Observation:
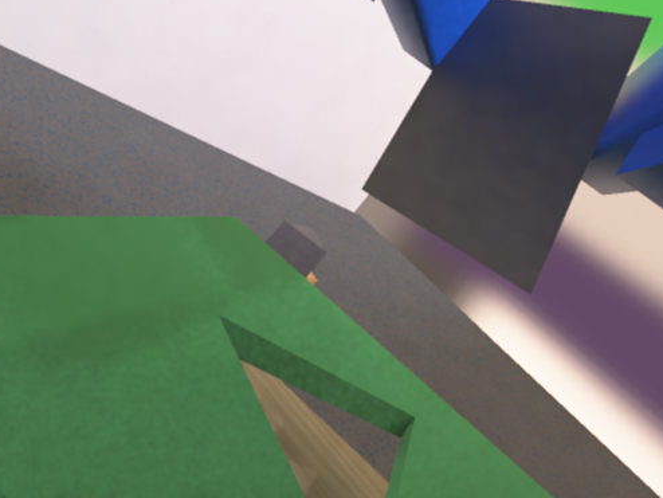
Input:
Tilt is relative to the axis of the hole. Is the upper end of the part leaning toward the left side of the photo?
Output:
Yes

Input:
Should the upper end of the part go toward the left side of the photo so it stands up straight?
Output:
No

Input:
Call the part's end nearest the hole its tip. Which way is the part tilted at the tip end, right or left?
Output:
Right

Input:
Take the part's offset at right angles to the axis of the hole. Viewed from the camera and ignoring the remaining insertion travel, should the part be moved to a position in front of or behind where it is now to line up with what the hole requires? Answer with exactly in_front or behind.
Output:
in_front
